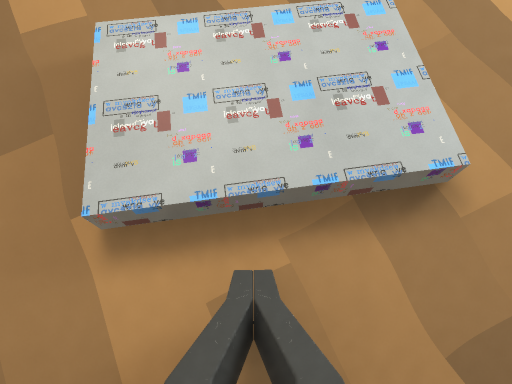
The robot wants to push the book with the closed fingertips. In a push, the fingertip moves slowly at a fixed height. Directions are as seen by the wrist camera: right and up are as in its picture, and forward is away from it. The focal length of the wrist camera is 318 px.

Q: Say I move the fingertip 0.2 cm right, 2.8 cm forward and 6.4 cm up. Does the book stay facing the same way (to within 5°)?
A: Yes

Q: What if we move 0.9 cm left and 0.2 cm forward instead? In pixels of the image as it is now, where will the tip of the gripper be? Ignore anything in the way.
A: (232, 288)

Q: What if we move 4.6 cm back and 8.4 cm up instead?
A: (251, 50)

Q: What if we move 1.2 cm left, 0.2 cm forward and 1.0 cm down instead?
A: (225, 309)
